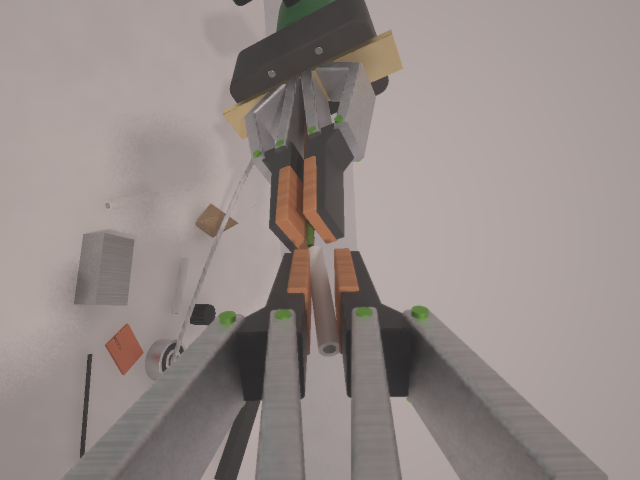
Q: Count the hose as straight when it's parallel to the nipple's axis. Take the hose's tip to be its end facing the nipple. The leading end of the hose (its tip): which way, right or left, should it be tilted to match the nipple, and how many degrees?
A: Right, 5°

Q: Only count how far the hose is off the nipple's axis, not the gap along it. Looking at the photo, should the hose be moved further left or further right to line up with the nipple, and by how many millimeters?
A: Further left, 2 mm

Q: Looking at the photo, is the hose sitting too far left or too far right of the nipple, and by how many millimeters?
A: Too far right, 2 mm

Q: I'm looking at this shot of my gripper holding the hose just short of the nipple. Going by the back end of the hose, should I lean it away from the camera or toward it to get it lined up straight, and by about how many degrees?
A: Away from the camera, 15°

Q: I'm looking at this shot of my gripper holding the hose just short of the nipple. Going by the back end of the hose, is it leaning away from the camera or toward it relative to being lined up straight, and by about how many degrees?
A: Toward the camera, 15°

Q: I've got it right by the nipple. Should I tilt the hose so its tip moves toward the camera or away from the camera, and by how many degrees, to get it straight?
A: Tip toward the camera, 15°

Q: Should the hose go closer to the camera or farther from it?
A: Farther

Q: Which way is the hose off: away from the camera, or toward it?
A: toward
